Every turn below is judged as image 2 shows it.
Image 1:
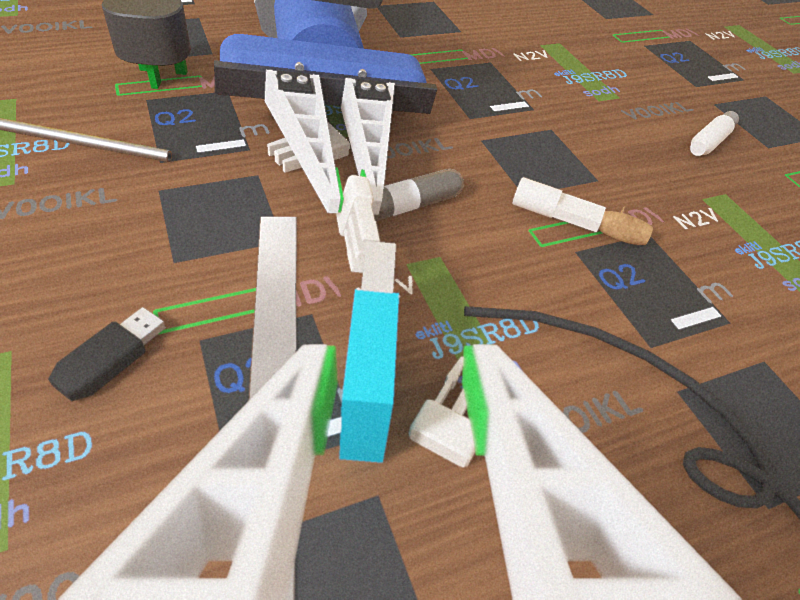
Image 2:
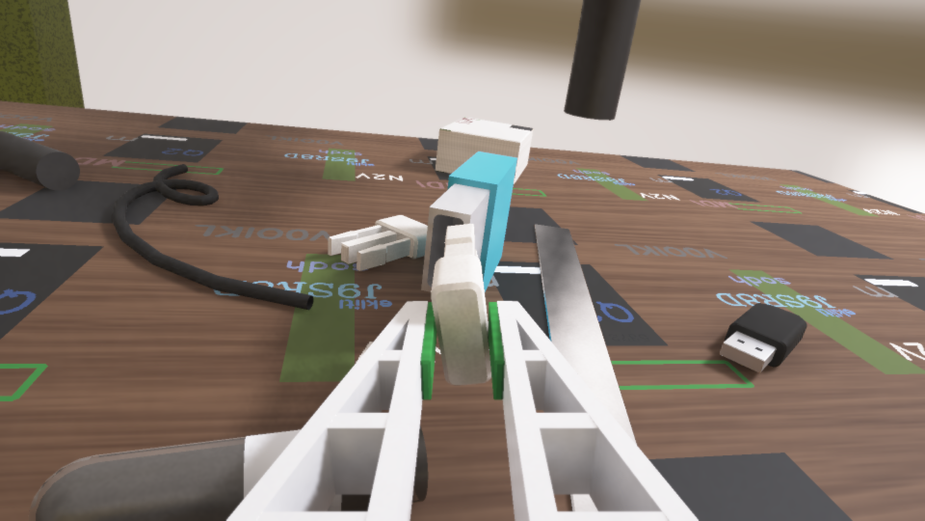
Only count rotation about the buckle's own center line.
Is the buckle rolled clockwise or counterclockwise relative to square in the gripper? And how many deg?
7 deg counterclockwise

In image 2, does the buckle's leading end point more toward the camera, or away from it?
Away

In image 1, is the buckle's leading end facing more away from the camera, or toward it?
Toward
